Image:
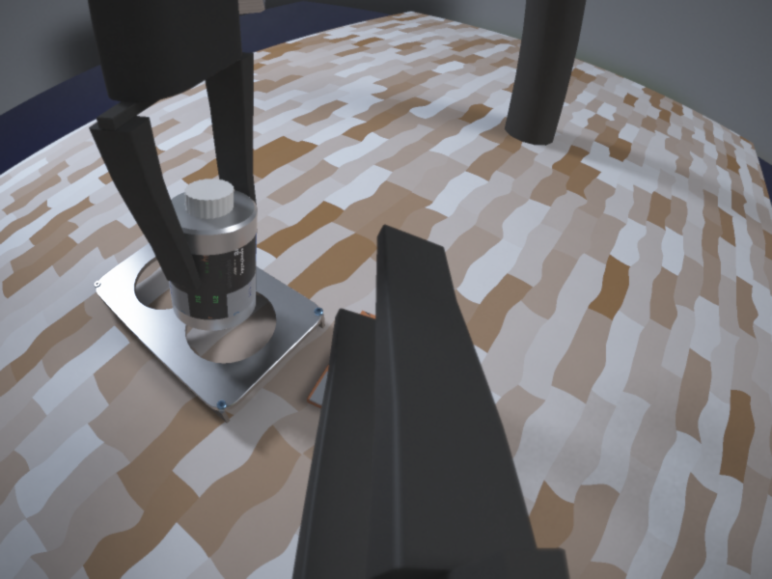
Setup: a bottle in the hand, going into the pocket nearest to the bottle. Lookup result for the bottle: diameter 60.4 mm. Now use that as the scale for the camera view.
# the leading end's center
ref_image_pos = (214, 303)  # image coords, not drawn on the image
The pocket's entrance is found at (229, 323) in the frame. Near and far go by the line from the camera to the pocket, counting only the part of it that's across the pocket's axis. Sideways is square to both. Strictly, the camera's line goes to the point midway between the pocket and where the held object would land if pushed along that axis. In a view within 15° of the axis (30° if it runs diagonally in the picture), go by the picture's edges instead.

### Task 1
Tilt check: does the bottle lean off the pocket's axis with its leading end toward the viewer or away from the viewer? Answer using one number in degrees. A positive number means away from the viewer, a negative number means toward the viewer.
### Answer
-6
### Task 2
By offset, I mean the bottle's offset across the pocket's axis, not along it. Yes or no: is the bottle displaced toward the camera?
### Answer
No
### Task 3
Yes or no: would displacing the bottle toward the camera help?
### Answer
Yes
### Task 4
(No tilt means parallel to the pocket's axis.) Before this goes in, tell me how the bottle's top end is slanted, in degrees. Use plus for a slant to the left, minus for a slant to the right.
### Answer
-11°
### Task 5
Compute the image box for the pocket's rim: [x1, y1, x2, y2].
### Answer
[185, 287, 276, 363]
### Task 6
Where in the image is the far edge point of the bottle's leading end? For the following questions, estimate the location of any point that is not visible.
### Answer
(206, 280)
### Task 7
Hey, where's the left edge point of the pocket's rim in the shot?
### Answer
(186, 338)
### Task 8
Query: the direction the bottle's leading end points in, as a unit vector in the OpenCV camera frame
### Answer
[-0.18, 0.79, 0.59]
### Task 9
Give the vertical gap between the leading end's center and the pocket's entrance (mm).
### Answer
18
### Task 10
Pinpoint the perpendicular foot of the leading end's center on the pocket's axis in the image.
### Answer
(224, 307)
